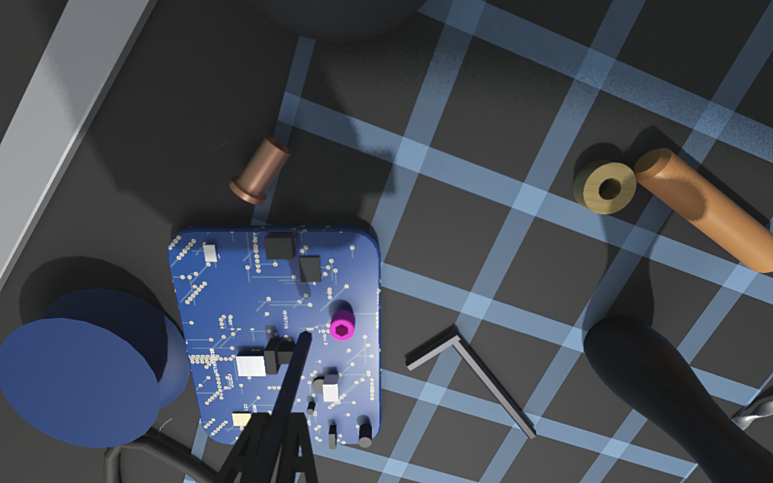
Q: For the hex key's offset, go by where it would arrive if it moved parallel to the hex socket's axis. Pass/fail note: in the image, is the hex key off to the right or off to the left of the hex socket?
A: Off to the left

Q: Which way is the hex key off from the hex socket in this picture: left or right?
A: left

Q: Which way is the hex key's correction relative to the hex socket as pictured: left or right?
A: Right
